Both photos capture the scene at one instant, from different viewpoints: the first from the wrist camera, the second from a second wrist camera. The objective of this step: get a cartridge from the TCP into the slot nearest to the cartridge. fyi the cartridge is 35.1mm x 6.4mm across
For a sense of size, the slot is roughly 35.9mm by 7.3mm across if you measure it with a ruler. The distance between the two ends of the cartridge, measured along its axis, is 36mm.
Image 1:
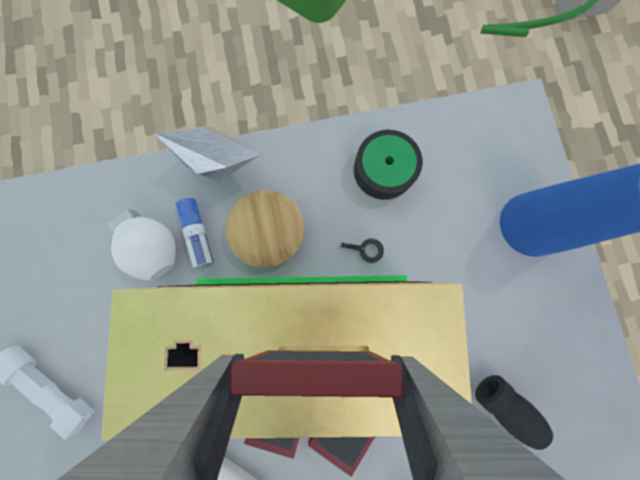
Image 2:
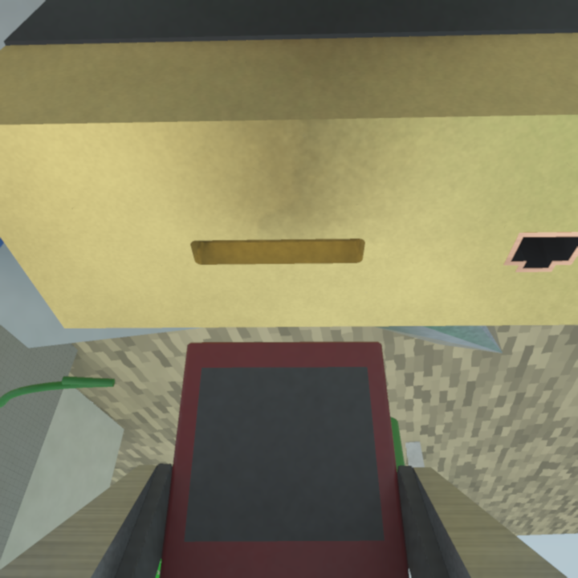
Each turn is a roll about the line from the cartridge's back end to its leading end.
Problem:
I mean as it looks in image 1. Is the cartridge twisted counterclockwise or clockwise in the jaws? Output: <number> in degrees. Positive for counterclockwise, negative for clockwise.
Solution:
0
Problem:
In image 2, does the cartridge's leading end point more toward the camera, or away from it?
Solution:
Away
